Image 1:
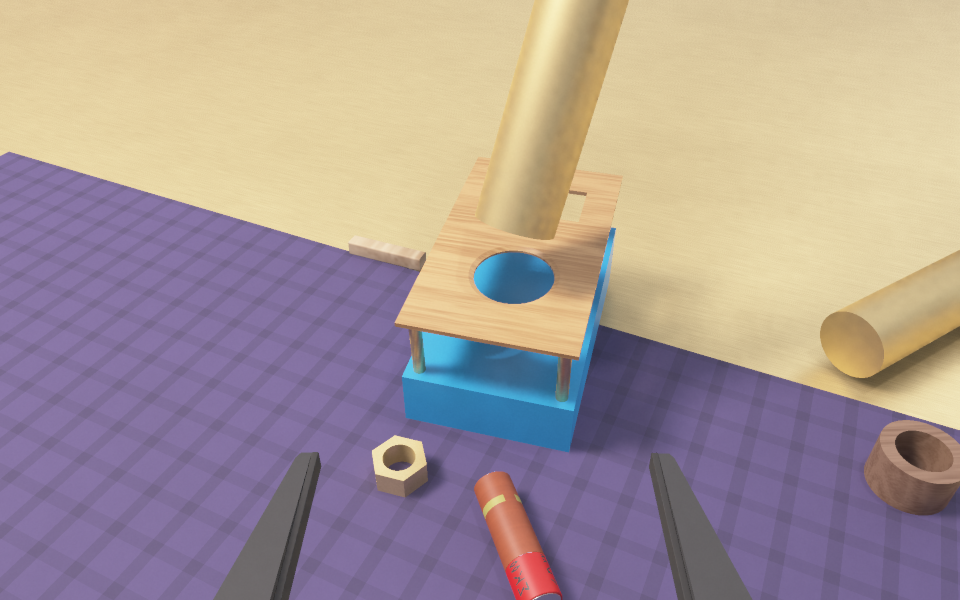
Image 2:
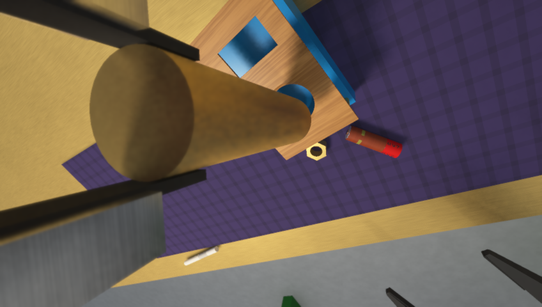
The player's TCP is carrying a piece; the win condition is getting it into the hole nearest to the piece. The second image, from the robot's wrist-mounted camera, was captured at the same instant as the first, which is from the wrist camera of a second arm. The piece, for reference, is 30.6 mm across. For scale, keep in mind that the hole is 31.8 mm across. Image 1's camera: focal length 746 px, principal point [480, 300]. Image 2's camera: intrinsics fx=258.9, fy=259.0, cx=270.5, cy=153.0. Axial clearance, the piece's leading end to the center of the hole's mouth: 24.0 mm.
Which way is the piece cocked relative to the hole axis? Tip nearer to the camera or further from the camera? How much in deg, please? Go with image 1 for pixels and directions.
26° nearer
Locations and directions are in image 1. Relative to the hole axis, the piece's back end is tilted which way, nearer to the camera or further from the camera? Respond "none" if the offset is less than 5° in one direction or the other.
further
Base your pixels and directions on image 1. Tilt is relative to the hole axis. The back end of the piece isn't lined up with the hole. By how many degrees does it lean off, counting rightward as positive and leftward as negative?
+16°
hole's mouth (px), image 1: [514, 274]
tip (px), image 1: [514, 225]
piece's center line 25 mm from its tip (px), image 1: [534, 159]
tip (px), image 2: [288, 120]
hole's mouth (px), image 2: [292, 105]
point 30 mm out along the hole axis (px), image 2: [287, 125]
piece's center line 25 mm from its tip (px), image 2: [276, 120]
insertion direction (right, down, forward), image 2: [0.19, -0.58, 0.79]
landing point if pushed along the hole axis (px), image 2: [292, 105]
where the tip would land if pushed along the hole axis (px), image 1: [514, 274]
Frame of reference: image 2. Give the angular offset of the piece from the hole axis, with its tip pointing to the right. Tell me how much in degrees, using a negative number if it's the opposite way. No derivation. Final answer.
16
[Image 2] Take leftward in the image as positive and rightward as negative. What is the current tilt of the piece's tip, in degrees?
-16°
